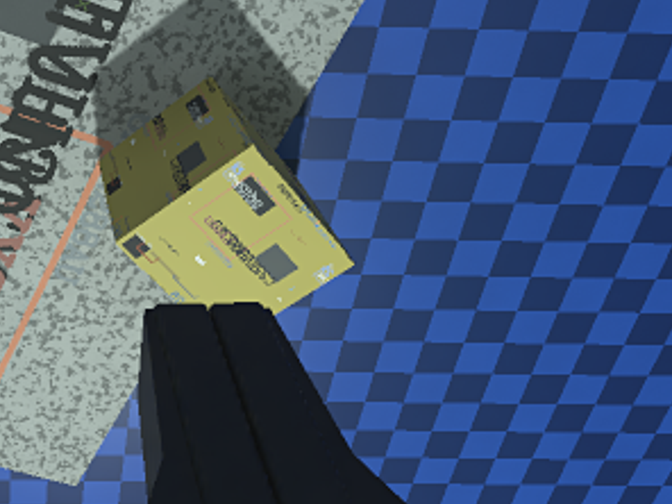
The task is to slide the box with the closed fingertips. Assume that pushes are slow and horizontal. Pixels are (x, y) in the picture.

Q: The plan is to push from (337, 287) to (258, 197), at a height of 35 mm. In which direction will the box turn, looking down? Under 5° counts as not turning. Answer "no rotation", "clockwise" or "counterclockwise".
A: counterclockwise
